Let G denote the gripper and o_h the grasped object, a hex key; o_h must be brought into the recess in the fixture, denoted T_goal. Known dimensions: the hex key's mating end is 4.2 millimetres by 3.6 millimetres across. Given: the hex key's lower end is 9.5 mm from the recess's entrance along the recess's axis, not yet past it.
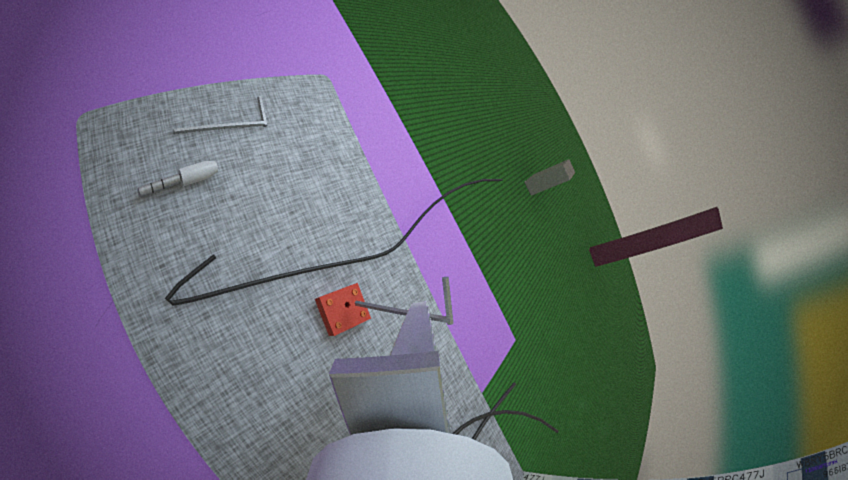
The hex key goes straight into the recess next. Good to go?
No. Swing the hex key's tail end 17° toward the top of the picture and 12° to the near side, pivoting on its tip. Turn it 3° clockwise, as seen from its tail end. Shift the hex key 1.5 mm to the near side. Then push it straight in.
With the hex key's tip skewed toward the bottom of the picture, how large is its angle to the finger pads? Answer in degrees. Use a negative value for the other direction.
0
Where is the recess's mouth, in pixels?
[347, 304]
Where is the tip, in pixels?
[356, 303]
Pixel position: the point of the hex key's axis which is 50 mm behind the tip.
[417, 314]
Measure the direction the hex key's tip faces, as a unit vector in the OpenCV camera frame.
[-0.85, -0.01, 0.53]
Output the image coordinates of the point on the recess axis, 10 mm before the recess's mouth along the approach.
[354, 303]
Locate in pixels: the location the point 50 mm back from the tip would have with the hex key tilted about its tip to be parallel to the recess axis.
[402, 292]
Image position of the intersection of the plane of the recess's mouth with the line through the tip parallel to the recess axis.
[349, 304]
